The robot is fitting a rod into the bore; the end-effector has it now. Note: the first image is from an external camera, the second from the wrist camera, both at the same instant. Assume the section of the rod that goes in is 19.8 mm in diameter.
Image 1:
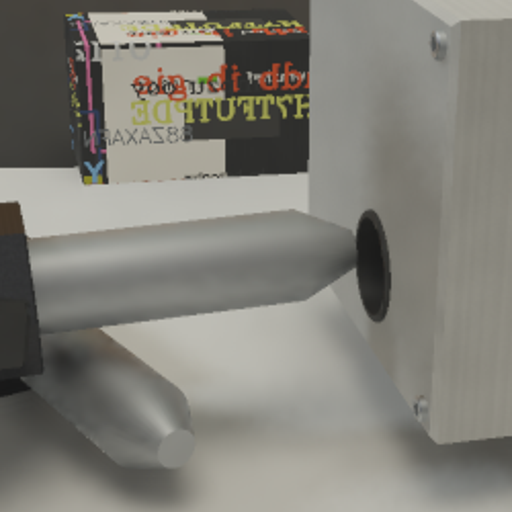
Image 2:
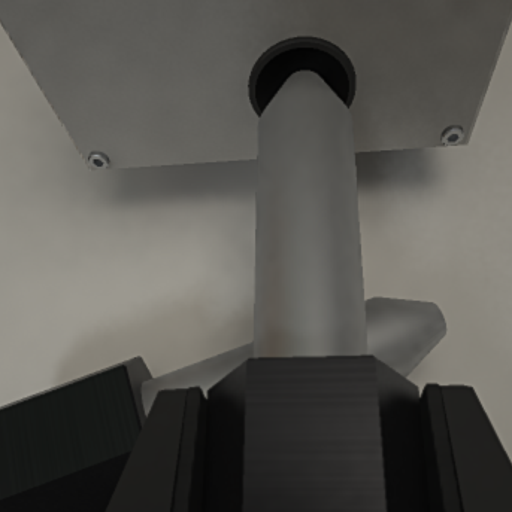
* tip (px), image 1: (351, 248)
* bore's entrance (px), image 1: (369, 266)
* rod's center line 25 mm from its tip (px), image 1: (237, 262)
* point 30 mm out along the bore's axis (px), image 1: (234, 277)
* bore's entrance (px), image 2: (301, 92)
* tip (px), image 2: (303, 87)
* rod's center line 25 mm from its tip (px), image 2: (306, 181)
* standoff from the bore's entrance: 4.3 mm
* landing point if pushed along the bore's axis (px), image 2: (303, 73)
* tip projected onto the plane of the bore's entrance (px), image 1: (371, 247)

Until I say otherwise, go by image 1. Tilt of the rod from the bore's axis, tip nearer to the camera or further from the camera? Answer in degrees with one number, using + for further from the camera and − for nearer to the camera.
-0.9

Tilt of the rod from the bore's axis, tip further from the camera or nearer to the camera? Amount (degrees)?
0.9° nearer

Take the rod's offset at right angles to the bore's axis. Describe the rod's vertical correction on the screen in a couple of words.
Move it down

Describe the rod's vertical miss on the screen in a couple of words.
Too far up

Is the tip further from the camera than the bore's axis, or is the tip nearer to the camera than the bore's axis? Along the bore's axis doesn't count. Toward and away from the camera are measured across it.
nearer

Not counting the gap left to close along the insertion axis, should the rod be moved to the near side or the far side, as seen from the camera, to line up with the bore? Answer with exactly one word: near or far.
far

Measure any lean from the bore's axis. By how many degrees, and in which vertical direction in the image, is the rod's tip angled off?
2.4° up

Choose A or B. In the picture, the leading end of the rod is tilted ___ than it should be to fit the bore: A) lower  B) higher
B
